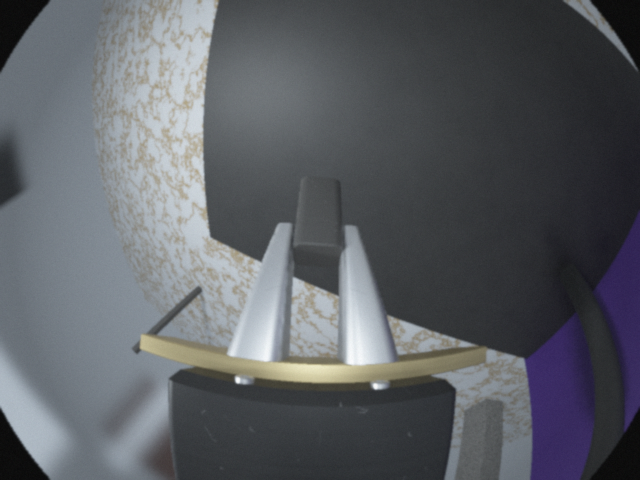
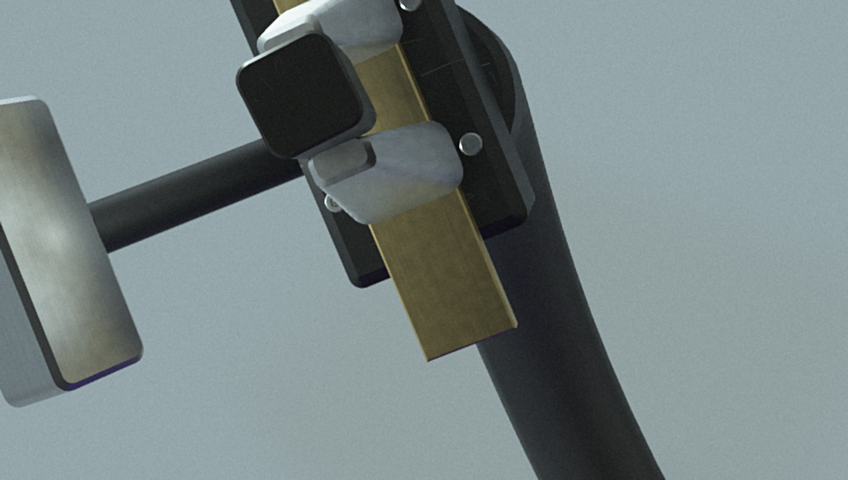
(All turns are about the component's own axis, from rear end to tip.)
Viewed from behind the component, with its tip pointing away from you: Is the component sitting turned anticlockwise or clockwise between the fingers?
clockwise
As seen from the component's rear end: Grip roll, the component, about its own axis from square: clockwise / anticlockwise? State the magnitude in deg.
4° clockwise
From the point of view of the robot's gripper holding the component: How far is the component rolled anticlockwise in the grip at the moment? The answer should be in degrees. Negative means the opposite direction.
-4
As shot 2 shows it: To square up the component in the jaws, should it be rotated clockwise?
yes
